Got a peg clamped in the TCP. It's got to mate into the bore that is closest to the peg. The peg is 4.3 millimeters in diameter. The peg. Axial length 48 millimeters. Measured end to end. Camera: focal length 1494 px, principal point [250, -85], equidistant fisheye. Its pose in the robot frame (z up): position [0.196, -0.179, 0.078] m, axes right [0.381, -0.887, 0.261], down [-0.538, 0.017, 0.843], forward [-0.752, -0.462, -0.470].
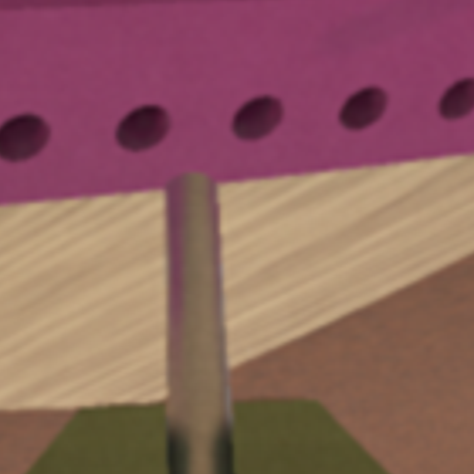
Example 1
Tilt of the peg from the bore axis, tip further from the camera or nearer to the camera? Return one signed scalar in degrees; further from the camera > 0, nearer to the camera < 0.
+8

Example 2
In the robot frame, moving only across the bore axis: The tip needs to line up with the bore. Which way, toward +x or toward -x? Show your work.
Move to the right ≈ -0.8 mm, along [0.50, -0.83, -0.25]
Move further from the camera ≈ 1.9 mm, along [-0.74, -0.56, 0.38]
x: -0.8 × 0.5 + 1.9 × -0.74 = -1.8 mm
Answer: -x

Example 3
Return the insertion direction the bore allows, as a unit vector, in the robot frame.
[-0.45, 0.00, -0.89]

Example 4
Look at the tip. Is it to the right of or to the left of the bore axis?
right

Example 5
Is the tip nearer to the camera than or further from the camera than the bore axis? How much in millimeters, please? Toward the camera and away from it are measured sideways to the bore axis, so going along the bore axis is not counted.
nearer, 1.9 mm

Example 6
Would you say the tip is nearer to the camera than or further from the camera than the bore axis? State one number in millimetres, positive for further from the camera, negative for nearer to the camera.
-1.9

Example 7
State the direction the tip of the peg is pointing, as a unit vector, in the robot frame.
[-0.36, -0.35, -0.87]

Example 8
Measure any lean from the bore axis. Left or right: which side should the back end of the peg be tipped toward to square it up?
Right

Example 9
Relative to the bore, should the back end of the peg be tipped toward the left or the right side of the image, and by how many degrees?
Toward the right side, 19 degrees

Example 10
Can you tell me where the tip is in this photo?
[191, 189]

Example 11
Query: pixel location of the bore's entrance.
[143, 128]

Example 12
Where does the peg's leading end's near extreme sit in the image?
[181, 170]

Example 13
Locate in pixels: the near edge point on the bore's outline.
[132, 109]

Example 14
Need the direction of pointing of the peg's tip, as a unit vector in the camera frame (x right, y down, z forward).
[-0.05, -0.54, 0.84]

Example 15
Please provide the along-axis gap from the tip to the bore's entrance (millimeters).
10.5 mm

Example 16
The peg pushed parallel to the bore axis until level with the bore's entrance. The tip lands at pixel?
[143, 109]
